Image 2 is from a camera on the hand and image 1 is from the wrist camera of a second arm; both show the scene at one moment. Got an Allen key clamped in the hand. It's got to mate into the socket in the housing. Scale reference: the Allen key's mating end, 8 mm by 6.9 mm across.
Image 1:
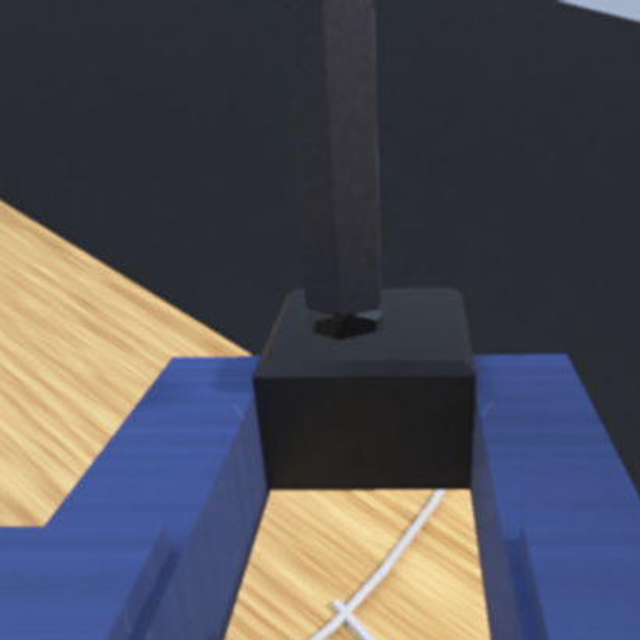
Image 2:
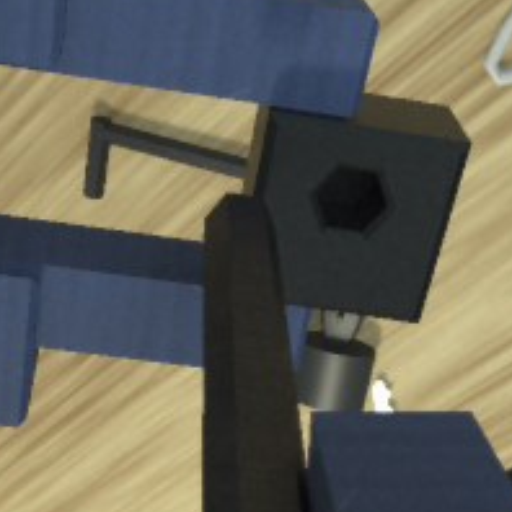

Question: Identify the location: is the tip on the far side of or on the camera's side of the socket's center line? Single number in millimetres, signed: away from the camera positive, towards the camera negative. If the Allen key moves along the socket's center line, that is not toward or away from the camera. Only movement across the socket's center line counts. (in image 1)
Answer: -13
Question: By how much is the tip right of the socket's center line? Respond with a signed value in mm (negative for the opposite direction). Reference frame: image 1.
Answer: 0
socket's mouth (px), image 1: (344, 321)
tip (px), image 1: (344, 303)
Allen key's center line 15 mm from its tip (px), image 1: (336, 139)
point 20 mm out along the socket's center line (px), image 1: (335, 145)
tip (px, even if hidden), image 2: (239, 222)
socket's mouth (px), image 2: (352, 202)
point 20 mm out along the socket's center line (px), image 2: (374, 273)
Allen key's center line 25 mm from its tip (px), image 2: (245, 324)
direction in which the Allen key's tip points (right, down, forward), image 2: [0.01, -0.53, 0.85]
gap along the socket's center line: 8 mm
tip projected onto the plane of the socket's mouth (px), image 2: (237, 197)
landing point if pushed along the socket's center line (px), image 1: (348, 374)
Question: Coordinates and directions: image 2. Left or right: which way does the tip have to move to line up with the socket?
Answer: right
